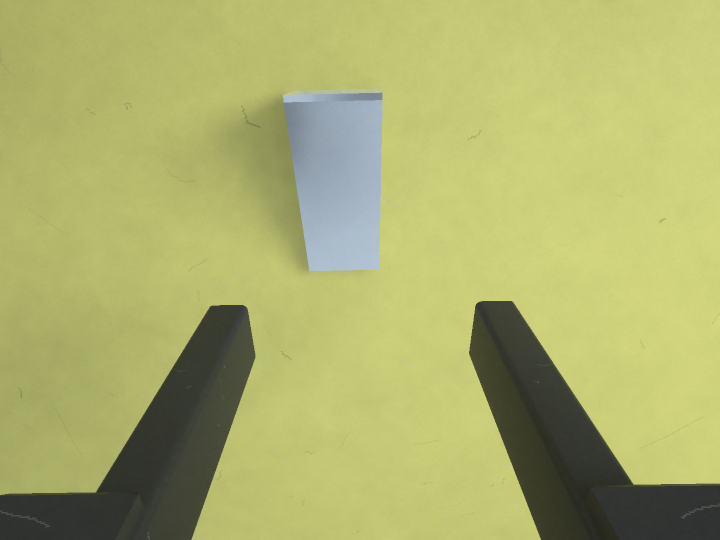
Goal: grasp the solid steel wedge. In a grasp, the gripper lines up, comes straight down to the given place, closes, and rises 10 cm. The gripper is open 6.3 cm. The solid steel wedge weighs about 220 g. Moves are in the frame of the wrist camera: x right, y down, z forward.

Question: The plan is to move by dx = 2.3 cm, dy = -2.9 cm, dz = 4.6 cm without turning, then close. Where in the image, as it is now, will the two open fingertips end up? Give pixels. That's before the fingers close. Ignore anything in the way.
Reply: [339, 243] and [496, 241]

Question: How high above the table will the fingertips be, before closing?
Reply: 0.5 cm

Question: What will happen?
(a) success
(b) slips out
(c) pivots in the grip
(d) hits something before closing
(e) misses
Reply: d
